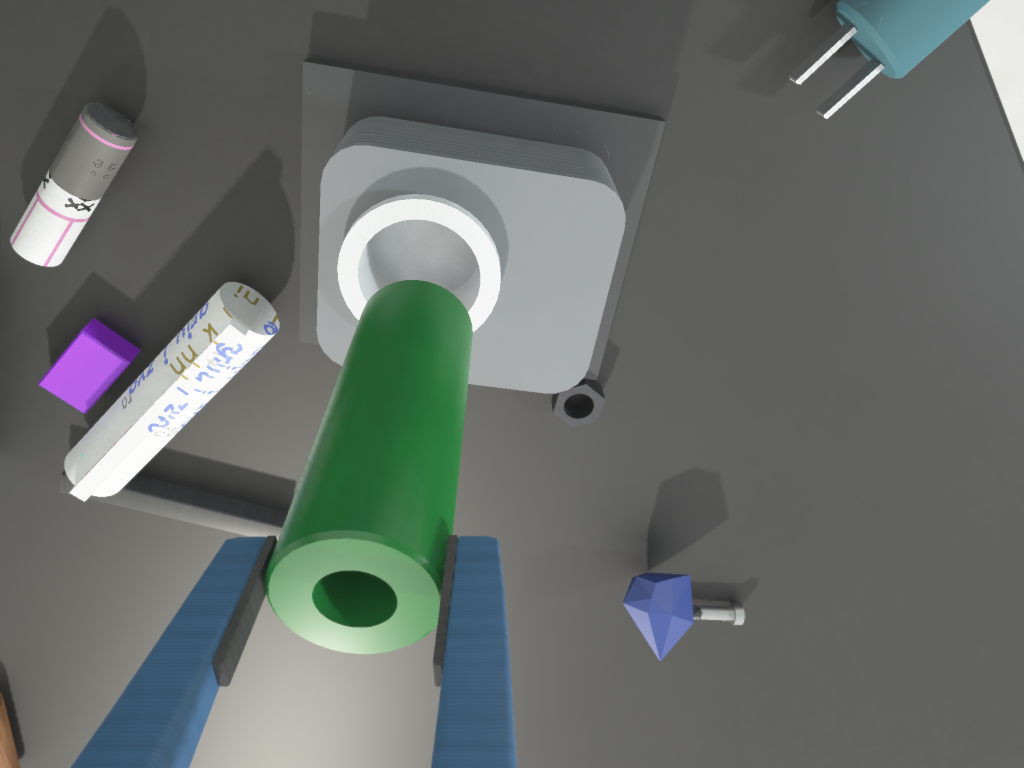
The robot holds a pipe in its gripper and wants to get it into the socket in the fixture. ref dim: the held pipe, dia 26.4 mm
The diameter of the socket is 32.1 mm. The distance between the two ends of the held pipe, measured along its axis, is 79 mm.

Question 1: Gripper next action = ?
It's lined up and straight, so guide it straight in.
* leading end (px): (416, 331)
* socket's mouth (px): (419, 278)
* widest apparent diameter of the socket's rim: 123 px
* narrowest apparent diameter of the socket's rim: 111 px
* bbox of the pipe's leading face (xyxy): [360, 280, 472, 377]
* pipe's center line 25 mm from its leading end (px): (402, 390)
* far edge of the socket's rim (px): (409, 330)
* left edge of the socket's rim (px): (358, 265)
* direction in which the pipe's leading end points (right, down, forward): [0.01, -0.55, 0.83]
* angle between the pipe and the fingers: 4 degrees
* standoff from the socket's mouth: 25.8 mm
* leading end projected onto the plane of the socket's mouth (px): (424, 284)
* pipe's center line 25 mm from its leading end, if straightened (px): (406, 389)
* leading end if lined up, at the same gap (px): (410, 324)
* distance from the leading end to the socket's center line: 2.1 mm
